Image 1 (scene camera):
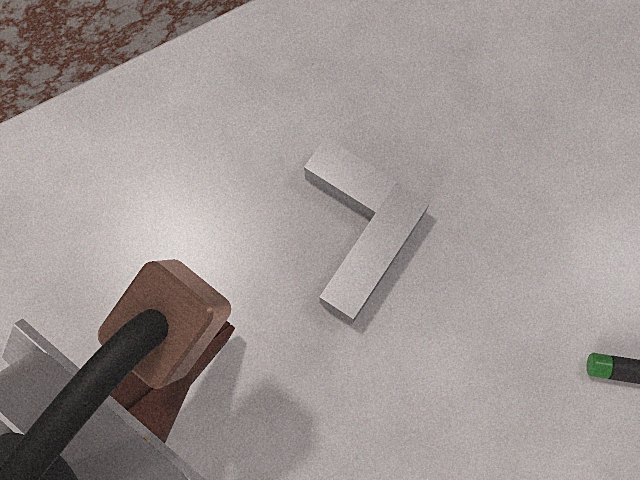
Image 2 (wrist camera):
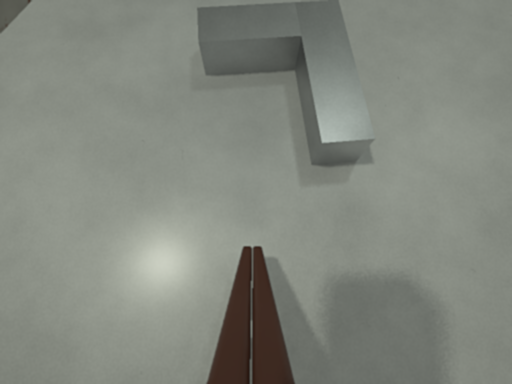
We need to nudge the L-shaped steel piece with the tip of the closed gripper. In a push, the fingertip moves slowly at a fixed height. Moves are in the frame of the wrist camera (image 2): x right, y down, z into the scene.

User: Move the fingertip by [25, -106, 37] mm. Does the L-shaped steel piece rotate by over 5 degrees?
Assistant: No

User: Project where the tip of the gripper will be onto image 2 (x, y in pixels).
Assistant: [303, 27]

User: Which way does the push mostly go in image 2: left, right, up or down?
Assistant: up

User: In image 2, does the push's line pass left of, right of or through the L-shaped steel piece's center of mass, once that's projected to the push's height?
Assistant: Through it

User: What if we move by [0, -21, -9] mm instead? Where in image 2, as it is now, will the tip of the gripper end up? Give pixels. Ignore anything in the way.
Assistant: [251, 201]
